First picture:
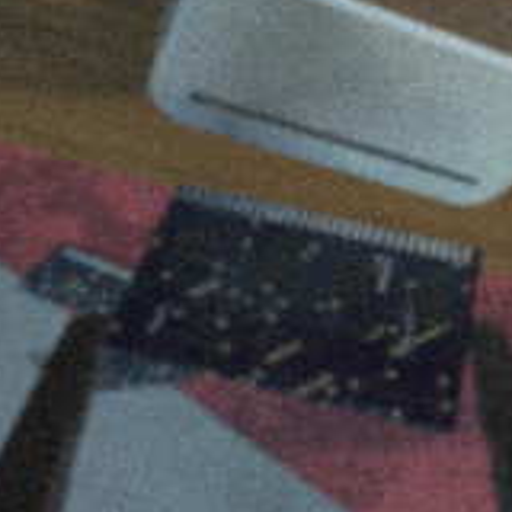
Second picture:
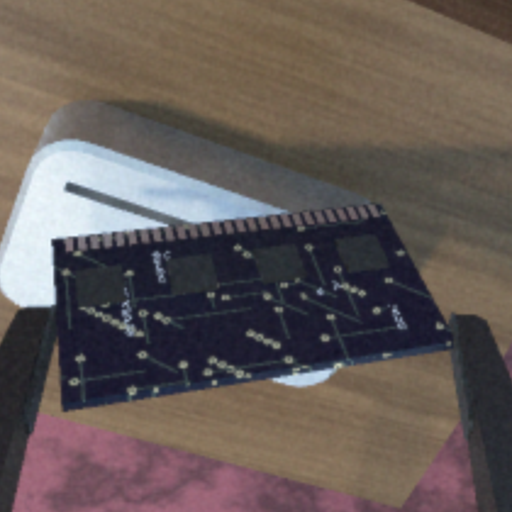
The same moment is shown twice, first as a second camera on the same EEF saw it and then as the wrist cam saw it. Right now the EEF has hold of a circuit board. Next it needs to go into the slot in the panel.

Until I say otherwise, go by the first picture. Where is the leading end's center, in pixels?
(329, 217)

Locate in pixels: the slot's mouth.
(342, 141)

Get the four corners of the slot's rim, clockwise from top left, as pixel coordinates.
(192, 91), (478, 179), (473, 185), (188, 99)

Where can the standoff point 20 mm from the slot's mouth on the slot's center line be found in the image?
(340, 232)

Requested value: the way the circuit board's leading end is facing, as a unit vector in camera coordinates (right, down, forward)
[0.21, -0.70, 0.69]

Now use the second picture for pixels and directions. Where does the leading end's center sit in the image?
(224, 223)

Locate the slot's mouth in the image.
(216, 236)

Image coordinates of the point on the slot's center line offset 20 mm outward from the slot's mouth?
(211, 302)

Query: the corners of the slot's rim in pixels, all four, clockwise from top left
(68, 181), (355, 277), (351, 285), (65, 191)

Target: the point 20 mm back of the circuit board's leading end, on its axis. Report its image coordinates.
(248, 300)

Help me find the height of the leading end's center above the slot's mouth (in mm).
10 mm

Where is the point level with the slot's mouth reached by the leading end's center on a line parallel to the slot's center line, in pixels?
(226, 192)

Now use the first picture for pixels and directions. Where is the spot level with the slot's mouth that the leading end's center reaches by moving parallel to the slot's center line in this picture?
(330, 173)

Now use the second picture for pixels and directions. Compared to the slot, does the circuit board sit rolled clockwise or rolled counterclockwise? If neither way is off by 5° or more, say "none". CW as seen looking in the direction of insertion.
Counterclockwise

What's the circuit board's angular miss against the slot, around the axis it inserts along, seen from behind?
21 degrees counterclockwise

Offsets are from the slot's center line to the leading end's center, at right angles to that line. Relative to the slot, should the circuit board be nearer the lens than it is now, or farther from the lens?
Farther

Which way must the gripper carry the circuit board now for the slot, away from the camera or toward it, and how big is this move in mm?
Away from the camera, 10 mm.

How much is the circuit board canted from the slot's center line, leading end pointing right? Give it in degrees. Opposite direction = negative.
-13

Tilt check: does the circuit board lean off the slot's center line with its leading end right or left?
Left

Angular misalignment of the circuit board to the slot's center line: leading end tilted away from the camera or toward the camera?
Toward

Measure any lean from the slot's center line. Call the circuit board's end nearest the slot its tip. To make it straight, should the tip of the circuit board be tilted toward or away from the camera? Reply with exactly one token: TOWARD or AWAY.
AWAY

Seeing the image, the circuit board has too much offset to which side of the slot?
The right

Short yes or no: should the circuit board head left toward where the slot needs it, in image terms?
Yes

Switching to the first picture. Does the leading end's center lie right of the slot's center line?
No
